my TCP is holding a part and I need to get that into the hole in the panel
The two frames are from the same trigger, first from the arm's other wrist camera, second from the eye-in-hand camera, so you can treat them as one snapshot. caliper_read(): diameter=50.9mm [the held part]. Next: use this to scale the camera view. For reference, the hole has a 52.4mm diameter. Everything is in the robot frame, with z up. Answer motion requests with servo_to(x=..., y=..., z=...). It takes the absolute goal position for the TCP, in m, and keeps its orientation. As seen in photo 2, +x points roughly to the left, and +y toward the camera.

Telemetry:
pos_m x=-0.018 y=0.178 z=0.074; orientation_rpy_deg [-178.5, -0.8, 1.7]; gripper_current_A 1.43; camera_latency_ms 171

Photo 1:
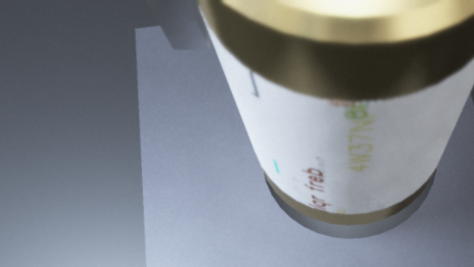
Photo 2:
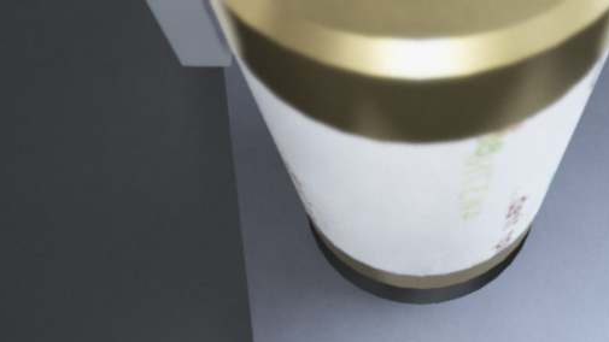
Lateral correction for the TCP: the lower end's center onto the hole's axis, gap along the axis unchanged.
servo_to(x=-0.018, y=0.178, z=0.074)
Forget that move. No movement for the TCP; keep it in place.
servo_to(x=-0.018, y=0.178, z=0.074)
